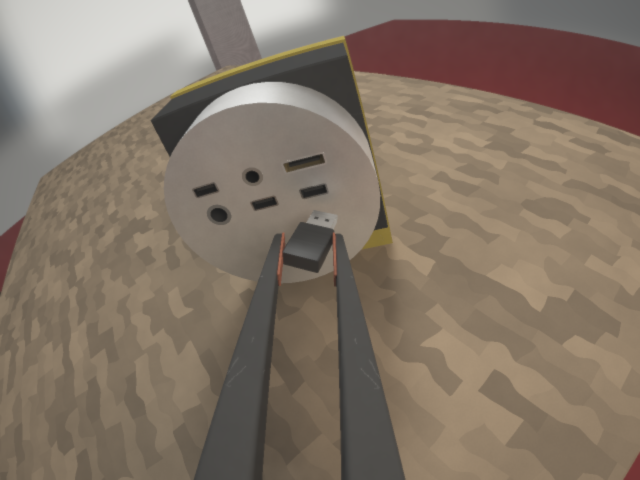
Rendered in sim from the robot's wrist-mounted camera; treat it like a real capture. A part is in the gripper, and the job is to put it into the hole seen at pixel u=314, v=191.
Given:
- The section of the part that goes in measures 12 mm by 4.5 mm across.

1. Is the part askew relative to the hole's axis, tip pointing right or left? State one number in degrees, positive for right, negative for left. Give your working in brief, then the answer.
Tip at (325, 215)
30 mm back along its center line: (303, 257)
If it were straight, that would be at (326, 258)
The difference has a component of 23.2 px left
At about 2.37 px/mm, that's 23.2 / 2.37 = 9.8 mm
Its rear end leans asin(9.8 / 30) = 19° that way, so its tip points right
So: 19

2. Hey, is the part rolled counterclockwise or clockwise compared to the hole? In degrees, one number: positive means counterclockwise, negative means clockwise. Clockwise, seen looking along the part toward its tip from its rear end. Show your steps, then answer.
Across its tip, its midline runs from (313, 213) to (337, 218)
Matched to the hole, that would run from (314, 216) to (337, 215)
So it's rolled about 16° clockwise
So: -16

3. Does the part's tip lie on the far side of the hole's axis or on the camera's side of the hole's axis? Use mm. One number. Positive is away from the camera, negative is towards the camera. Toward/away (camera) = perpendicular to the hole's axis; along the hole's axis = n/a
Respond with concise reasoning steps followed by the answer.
Tip at (325, 215), hole at (314, 191)
Gap along the axis ≈ 8.6 mm
Pushed straight in, it lands at (325, 205)
Its miss has a component of 14.1 px away from the camera
Scale that way ≈ 1.67 px/mm
Offset = 14.1 / 1.67 = 8.4 mm
So: 8.4

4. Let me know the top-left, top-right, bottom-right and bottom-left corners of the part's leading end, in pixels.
(313, 209), (337, 214), (337, 222), (313, 216)

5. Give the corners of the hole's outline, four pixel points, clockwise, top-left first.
(300, 190), (324, 184), (327, 192), (303, 198)

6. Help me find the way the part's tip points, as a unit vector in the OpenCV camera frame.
[0.33, -0.64, 0.70]

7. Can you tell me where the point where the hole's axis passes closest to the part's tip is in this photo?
(313, 201)
